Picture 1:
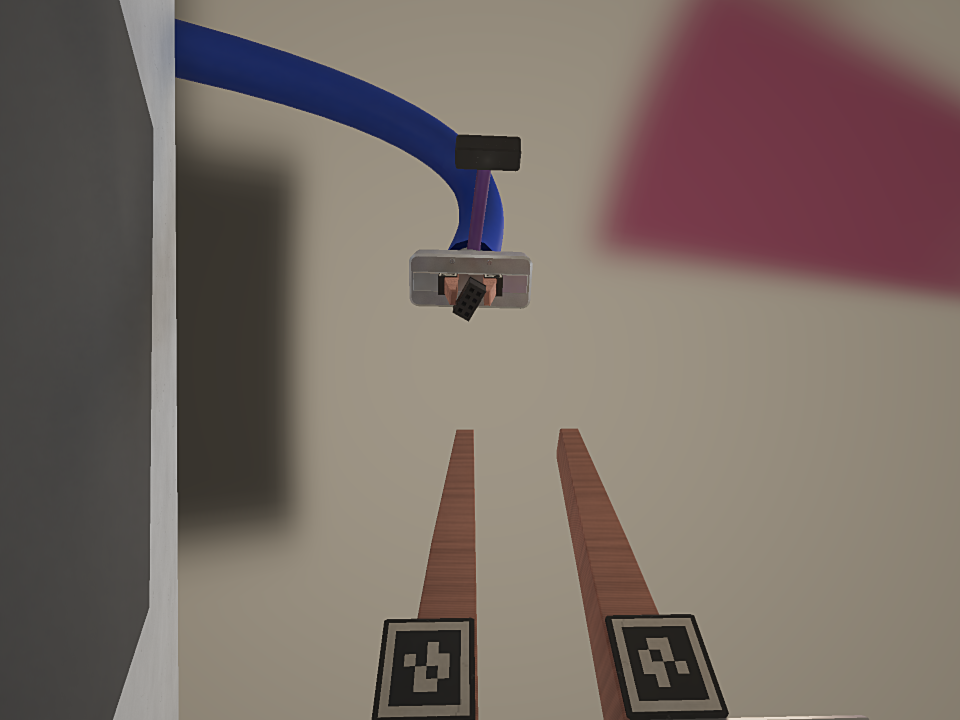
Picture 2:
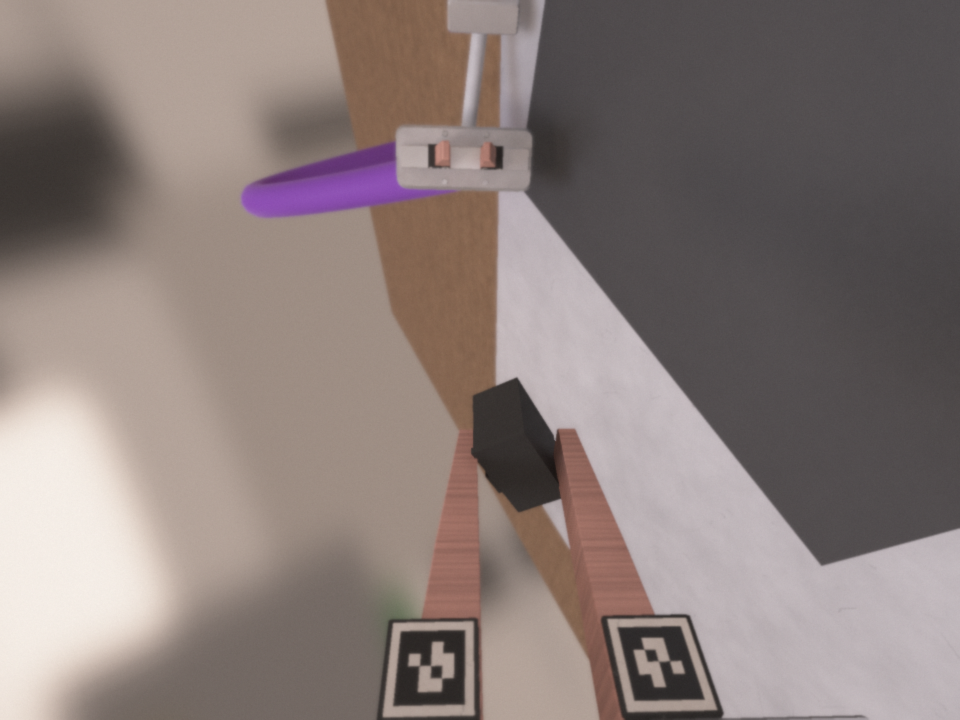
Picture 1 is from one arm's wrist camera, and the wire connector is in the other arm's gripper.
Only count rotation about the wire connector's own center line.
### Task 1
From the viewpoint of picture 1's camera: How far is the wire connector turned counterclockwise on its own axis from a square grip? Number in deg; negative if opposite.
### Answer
-28
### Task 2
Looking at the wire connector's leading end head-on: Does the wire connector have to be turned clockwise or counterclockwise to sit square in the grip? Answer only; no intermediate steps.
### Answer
counterclockwise
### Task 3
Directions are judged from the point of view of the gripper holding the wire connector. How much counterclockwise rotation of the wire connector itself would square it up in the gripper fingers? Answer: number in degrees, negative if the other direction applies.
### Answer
-28
